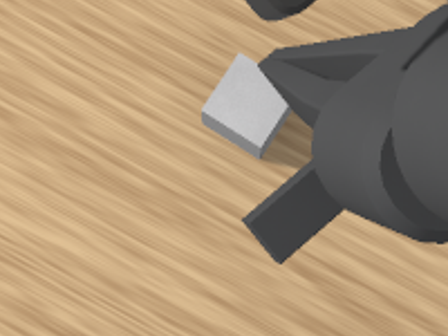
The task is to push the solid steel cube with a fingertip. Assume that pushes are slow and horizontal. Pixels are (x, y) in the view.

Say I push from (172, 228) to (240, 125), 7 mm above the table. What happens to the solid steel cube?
It slides along with almost no turn.
